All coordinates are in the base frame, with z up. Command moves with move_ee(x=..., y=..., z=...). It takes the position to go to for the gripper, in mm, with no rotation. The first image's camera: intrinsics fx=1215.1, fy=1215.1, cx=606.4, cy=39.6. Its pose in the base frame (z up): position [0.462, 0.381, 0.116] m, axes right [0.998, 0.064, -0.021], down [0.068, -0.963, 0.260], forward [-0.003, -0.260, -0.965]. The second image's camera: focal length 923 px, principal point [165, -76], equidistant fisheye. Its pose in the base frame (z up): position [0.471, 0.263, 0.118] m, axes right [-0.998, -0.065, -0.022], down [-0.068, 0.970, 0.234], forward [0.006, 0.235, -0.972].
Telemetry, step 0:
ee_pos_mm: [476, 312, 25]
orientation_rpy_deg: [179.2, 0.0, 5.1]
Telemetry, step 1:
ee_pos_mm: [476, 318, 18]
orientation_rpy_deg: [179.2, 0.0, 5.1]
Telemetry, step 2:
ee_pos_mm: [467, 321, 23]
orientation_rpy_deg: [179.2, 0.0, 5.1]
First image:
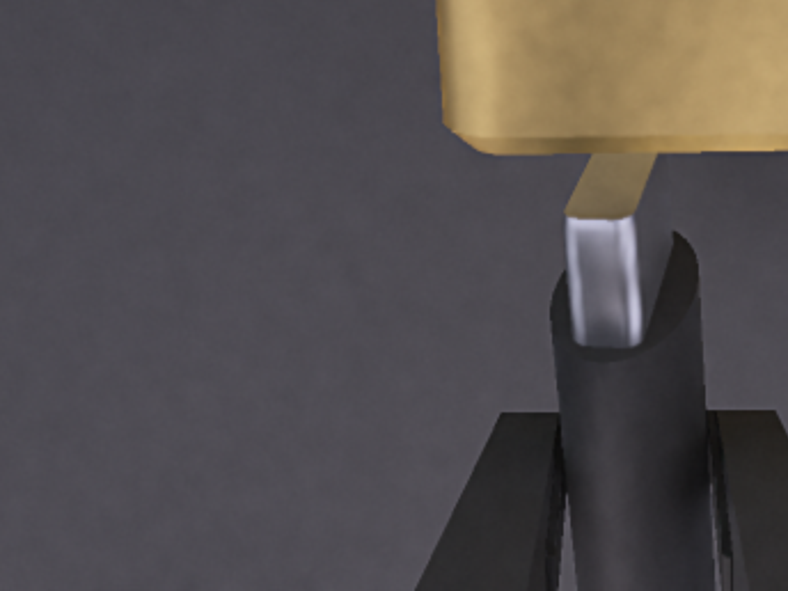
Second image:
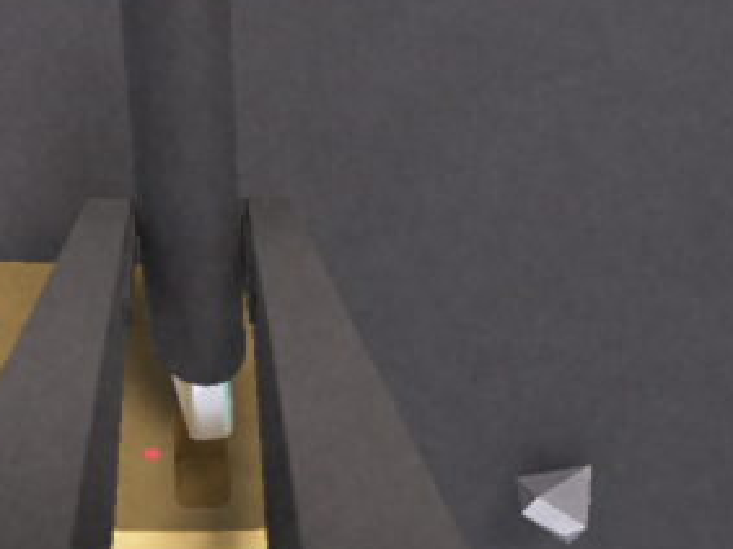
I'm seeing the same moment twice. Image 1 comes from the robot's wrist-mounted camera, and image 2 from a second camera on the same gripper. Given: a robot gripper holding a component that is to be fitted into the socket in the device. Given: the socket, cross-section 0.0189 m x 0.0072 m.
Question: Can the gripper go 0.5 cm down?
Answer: move_ee(x=467, y=321, z=18)
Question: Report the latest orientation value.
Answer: [179.2, 0.0, 5.1]
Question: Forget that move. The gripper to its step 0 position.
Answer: move_ee(x=476, y=312, z=25)
